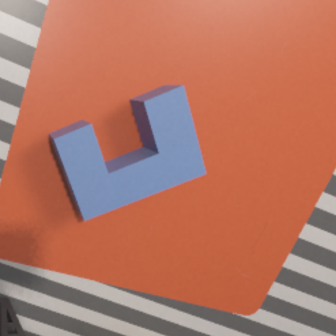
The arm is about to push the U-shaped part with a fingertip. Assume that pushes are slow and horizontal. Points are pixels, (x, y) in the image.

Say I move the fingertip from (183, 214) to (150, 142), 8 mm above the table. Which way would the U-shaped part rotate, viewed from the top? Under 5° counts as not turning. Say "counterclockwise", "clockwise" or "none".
counterclockwise
